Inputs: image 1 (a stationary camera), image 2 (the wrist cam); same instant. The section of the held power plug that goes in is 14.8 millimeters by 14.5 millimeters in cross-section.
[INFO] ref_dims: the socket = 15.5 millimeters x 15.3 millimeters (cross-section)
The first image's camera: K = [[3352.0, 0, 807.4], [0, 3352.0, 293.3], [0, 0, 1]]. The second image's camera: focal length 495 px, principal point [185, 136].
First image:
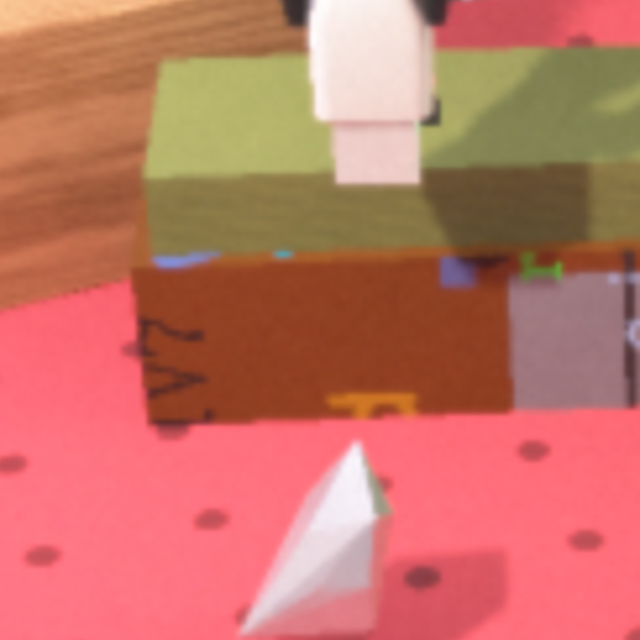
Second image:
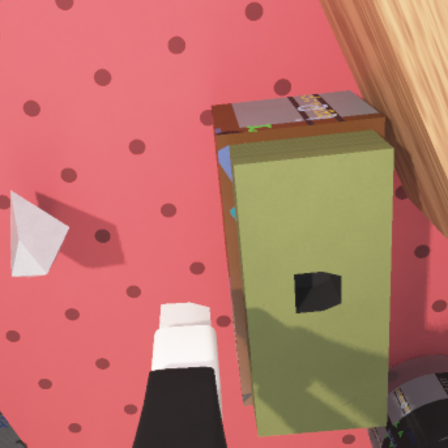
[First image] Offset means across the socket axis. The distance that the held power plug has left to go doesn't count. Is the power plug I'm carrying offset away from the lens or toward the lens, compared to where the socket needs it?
It's offset toward the lens.
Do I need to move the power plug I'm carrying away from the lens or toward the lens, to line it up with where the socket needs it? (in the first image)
I need to move it away from the lens.
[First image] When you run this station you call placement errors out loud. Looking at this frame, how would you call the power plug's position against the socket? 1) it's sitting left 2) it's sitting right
1
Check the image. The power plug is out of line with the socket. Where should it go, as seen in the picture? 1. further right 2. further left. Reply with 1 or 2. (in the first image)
1
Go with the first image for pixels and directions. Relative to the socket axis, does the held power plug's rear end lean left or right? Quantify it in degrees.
0°
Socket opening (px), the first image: [401, 108]
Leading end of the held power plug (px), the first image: [380, 164]
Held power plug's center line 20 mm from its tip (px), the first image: [373, 67]
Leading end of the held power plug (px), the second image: [186, 322]
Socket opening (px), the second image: [318, 291]
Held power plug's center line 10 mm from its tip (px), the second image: [186, 346]
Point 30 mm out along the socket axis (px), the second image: [346, 361]
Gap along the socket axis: 11.9 mm
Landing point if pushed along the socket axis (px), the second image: [186, 297]
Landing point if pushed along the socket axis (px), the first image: [383, 221]
